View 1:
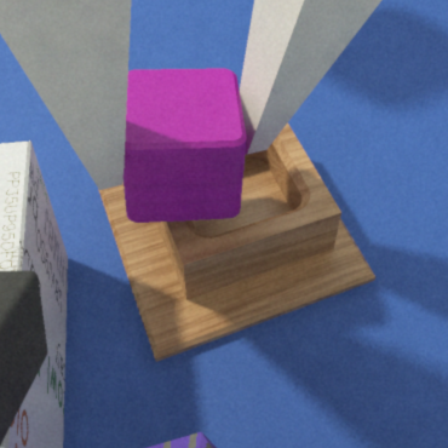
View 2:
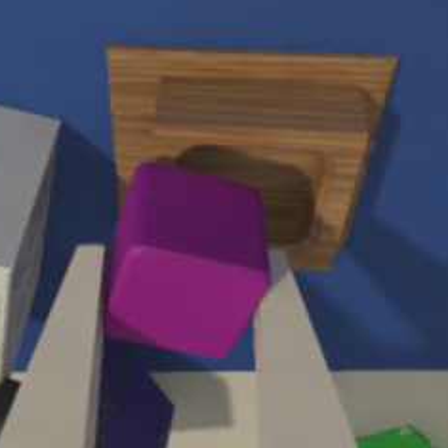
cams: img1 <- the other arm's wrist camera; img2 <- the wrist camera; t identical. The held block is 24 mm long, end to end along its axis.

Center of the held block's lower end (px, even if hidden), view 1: [182, 181]
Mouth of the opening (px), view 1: [234, 175]
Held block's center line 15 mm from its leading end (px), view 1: [182, 134]
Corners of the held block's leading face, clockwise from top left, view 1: [132, 148], [228, 145], [237, 217], [130, 222]
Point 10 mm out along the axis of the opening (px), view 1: [234, 148]
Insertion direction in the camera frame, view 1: [-0.06, 0.66, 0.75]
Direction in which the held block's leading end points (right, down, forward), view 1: [-0.09, 0.72, 0.69]
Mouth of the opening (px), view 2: [249, 204]
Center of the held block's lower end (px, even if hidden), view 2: [183, 217]
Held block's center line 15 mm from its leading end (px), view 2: [183, 272]
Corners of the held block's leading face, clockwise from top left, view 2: [142, 160], [259, 188], [219, 267], [114, 244]
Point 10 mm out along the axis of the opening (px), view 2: [249, 241]
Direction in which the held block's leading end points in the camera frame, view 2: [0.04, -0.69, 0.72]
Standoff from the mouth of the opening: 4 mm
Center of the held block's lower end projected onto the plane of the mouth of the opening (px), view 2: [185, 202]
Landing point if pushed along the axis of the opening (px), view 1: [183, 192]
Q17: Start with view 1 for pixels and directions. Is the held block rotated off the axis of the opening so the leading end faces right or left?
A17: Left
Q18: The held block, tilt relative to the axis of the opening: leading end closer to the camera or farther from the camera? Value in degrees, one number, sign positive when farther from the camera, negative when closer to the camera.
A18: -5
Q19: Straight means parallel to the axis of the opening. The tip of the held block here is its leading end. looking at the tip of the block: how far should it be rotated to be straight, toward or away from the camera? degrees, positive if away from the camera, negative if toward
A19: +5°
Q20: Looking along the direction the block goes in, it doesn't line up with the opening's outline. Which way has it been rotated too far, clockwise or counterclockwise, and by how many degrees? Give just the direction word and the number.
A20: clockwise 16
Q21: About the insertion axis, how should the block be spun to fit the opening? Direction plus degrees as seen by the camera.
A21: CCW 16°
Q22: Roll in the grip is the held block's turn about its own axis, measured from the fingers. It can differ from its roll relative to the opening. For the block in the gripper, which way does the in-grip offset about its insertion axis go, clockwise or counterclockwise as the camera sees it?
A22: clockwise
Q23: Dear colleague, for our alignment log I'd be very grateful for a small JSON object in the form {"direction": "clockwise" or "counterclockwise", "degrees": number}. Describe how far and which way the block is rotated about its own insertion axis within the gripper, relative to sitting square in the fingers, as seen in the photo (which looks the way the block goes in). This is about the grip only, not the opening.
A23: {"direction": "clockwise", "degrees": 16}
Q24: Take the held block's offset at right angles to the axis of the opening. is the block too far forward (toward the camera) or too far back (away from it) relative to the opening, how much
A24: too far forward, 5 mm
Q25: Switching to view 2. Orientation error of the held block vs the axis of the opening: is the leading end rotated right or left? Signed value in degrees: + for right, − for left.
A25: -4
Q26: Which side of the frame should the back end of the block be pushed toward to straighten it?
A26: Left
